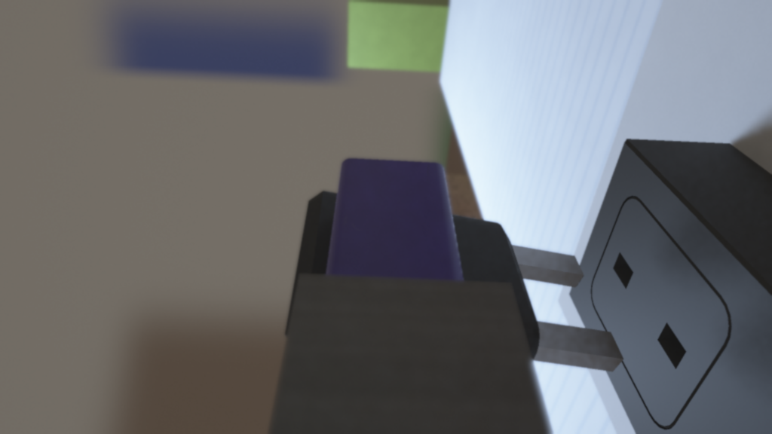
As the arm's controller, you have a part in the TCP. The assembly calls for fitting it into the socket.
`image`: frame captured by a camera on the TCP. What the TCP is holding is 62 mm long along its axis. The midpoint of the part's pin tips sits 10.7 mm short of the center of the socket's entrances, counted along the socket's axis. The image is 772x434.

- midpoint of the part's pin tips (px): (594, 308)
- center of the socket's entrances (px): (644, 304)
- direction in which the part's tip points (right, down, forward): [0.97, 0.17, 0.16]
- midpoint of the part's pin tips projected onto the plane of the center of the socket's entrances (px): (643, 309)
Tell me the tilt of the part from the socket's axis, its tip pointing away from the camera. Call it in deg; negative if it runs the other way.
7.2
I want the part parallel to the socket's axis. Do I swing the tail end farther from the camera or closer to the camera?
farther
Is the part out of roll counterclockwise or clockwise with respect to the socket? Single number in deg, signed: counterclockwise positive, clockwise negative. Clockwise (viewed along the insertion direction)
-3.4
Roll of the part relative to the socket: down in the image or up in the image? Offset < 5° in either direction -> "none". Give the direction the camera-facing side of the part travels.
none
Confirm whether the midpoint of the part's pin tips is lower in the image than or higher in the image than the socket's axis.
lower
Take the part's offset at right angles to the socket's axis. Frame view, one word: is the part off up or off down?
down
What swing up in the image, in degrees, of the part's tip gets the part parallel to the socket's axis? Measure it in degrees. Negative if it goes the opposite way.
7.0
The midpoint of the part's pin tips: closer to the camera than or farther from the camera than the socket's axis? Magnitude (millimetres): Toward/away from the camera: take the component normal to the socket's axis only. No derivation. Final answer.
farther, 1 mm
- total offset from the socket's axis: 1 mm
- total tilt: 10.0°
